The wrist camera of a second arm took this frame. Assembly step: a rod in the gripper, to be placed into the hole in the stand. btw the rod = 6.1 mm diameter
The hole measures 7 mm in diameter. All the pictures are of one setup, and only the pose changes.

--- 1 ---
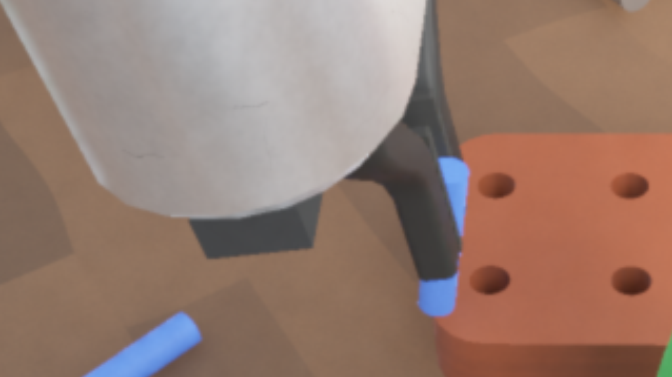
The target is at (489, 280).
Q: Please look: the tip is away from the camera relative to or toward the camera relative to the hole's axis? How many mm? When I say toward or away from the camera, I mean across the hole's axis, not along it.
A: 5.1 mm toward

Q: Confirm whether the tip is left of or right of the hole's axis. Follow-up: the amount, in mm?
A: 9.3 mm left

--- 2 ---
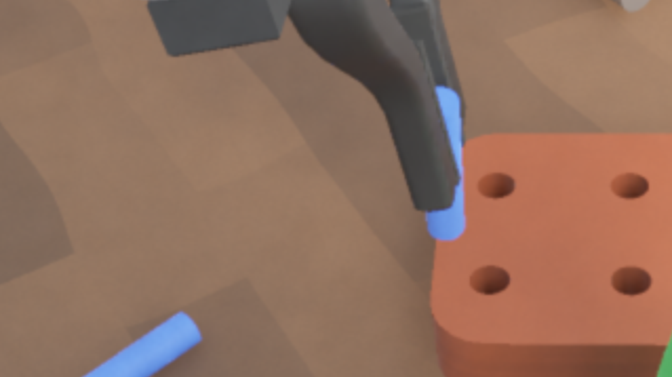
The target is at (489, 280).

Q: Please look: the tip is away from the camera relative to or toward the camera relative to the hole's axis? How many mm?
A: 1.0 mm away

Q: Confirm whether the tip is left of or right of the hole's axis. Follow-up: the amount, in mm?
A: 6.6 mm left

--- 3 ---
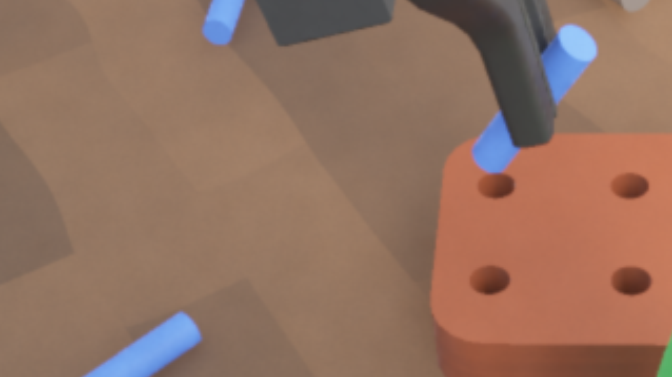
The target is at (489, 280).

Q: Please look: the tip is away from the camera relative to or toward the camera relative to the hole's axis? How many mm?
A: 3.4 mm away

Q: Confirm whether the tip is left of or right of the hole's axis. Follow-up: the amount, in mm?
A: 1.2 mm right

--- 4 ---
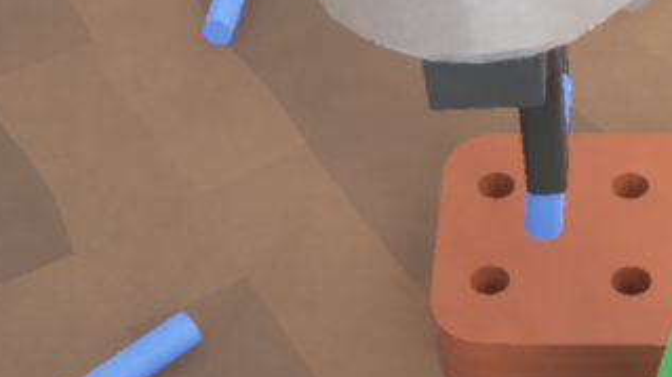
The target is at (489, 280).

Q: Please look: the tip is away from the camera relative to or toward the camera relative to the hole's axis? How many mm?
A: 0.6 mm away

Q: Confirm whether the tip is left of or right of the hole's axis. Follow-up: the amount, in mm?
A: 9.3 mm right

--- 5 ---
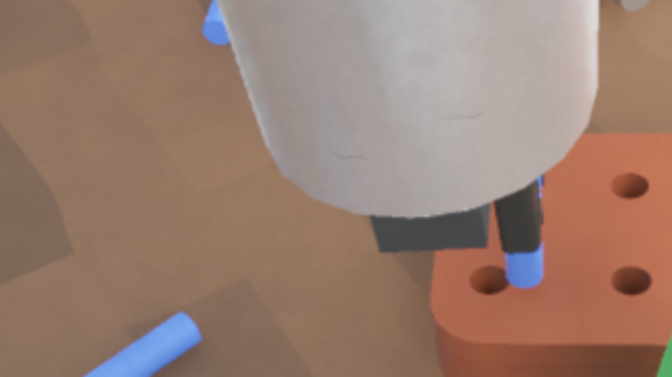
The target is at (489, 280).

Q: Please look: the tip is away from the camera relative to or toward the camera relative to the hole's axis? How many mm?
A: 0.9 mm toward

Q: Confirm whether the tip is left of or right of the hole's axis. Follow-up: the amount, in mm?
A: 6.0 mm right

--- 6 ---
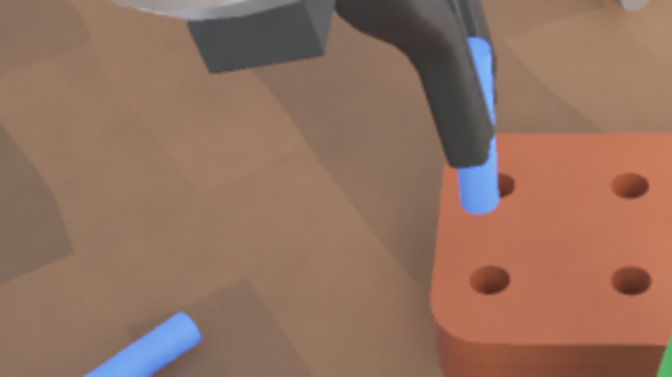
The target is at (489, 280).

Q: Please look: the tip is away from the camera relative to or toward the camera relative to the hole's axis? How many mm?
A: 1.6 mm toward

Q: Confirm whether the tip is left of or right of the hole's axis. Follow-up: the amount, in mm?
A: 0.9 mm left

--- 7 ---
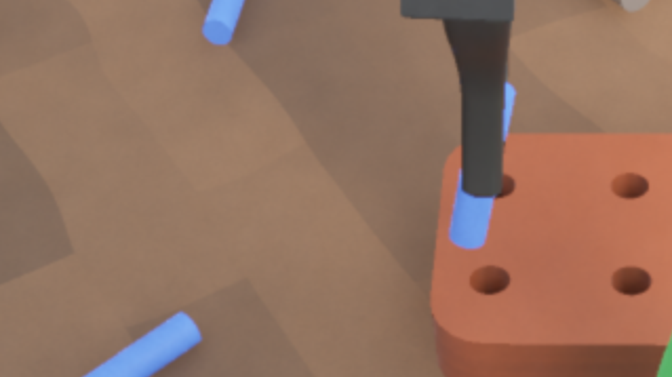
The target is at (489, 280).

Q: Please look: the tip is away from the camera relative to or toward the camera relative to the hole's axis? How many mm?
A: 2.7 mm away

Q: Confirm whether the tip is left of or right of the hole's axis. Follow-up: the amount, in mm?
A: 3.3 mm left

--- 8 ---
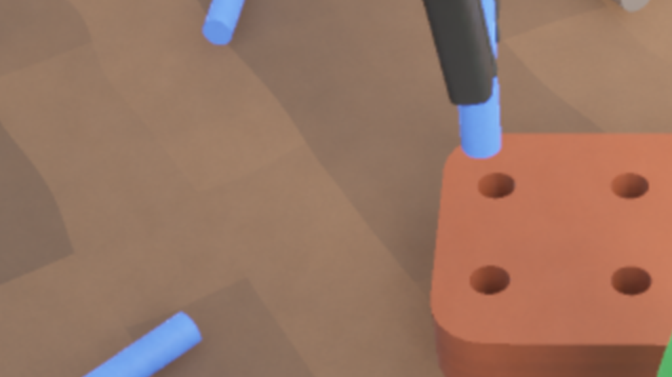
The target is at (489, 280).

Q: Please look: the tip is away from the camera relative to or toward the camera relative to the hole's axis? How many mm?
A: 0.0 mm

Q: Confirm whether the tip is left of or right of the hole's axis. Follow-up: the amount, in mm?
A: 0.0 mm
